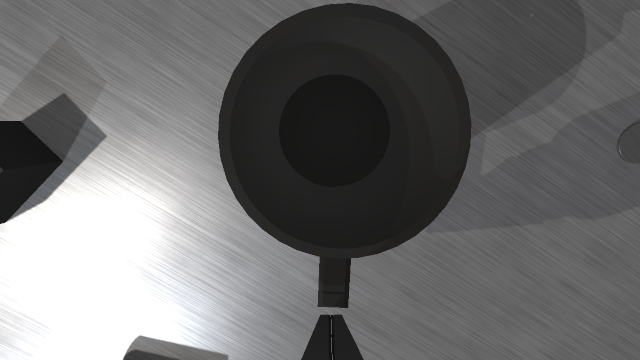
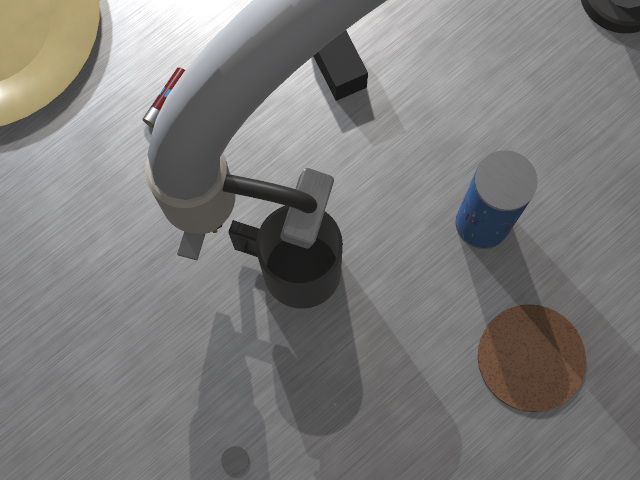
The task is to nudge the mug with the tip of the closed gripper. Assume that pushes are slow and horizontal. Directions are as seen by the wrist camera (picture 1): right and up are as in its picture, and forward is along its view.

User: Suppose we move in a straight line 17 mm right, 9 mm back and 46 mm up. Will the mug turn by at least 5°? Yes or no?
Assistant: Yes

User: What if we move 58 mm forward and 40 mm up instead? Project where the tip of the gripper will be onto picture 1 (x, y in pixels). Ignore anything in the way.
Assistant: (327, 221)

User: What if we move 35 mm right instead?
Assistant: (405, 325)
